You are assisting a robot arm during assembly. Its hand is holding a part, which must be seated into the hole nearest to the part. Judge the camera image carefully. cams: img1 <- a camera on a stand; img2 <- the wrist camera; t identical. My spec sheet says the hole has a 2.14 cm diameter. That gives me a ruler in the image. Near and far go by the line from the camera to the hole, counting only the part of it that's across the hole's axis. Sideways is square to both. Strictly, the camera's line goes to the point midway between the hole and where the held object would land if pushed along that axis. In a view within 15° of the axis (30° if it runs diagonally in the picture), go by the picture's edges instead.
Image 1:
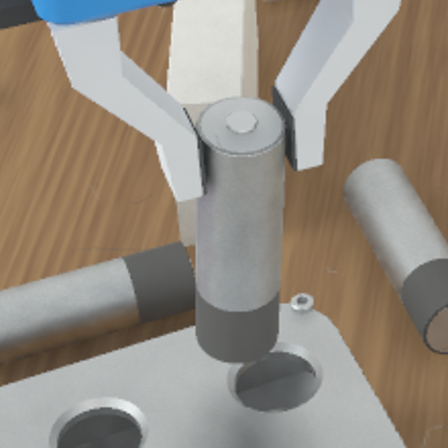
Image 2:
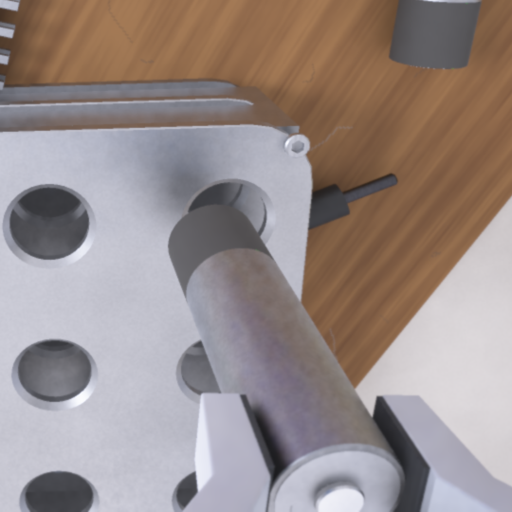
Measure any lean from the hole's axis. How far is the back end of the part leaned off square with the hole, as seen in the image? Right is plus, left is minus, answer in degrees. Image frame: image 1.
5°

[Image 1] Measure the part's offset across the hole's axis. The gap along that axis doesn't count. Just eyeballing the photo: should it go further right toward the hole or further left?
It should go further right.

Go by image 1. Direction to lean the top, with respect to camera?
Away from the camera.

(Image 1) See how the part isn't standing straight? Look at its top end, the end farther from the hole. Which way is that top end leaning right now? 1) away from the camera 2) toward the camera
2

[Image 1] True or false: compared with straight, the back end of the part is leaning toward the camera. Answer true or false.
true
